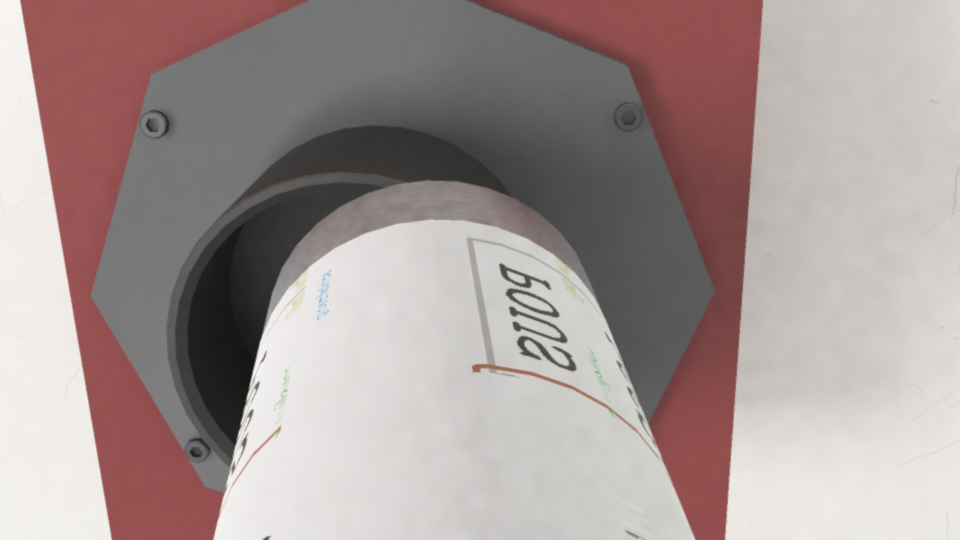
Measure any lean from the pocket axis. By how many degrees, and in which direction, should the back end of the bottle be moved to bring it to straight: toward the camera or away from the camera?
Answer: 3.9°, toward the camera
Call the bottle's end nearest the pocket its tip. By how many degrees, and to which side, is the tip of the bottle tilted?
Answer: 8.2° to the left
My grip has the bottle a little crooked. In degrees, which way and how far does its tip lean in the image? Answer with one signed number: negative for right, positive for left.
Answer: 8.2°
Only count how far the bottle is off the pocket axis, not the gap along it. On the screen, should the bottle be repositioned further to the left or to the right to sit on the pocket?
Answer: It should be repositioned further to the left.
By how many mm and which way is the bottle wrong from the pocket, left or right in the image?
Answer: 14.1 mm right
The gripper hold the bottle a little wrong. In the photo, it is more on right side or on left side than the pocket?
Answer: Right side
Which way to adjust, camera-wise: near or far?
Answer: Far.
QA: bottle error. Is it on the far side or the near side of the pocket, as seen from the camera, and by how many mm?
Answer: Near side, 16.5 mm
